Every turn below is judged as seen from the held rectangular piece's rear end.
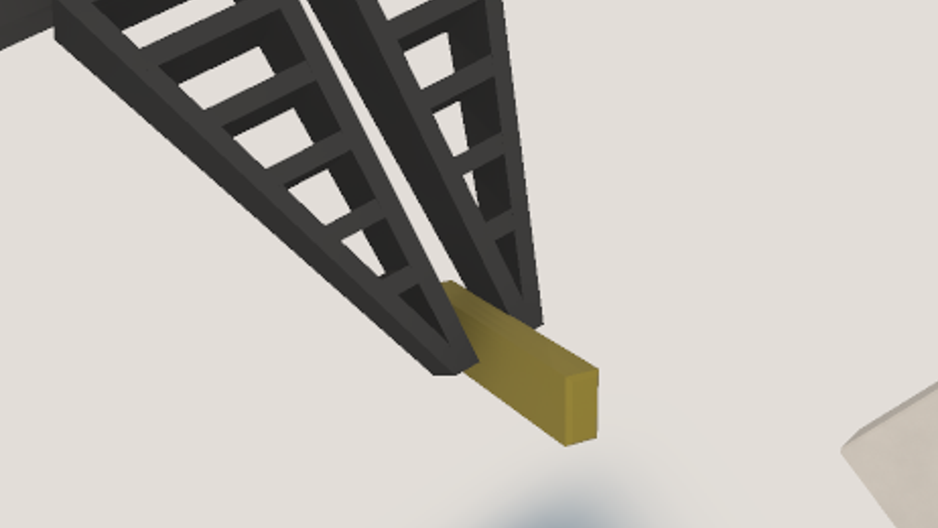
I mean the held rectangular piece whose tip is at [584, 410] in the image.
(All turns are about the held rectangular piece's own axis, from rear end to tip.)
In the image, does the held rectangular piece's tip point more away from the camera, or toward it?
Toward
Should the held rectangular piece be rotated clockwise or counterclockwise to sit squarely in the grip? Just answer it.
Clockwise
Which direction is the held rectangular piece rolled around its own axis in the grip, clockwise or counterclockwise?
Counterclockwise
